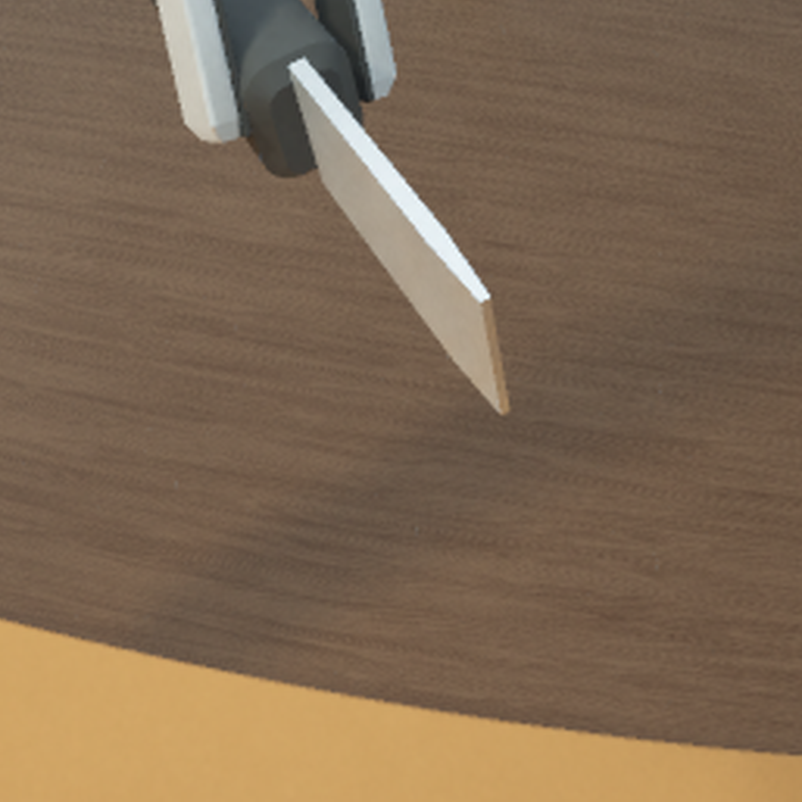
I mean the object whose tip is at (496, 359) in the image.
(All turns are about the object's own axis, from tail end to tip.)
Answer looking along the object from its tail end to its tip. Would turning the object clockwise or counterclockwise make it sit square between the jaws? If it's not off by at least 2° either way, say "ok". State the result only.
counterclockwise

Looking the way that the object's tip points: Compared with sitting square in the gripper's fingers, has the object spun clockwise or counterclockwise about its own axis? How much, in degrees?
clockwise, 15.8°

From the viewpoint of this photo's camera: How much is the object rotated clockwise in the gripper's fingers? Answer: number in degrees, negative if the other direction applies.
-15.8
